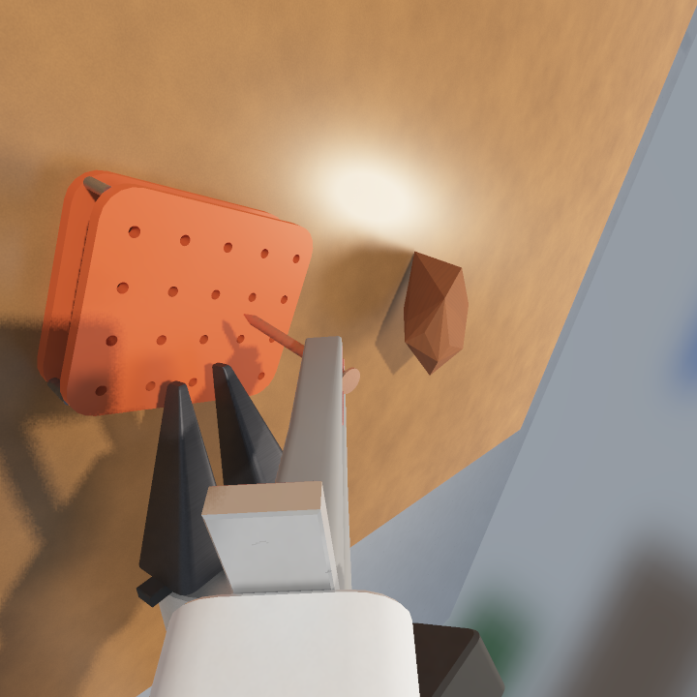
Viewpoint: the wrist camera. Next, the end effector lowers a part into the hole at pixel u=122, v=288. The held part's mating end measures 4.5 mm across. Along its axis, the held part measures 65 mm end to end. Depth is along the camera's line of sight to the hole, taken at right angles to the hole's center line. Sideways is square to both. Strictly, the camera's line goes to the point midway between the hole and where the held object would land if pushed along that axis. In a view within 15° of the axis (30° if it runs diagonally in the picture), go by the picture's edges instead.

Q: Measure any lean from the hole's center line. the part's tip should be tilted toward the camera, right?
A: yes
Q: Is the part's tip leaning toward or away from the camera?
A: It's leaning away from the camera.
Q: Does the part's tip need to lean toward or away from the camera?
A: It needs to lean toward the camera.
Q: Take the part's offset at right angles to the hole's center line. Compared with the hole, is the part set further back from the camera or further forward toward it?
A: Further back
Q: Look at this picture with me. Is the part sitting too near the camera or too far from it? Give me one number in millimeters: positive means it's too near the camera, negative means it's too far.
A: -35.5 mm
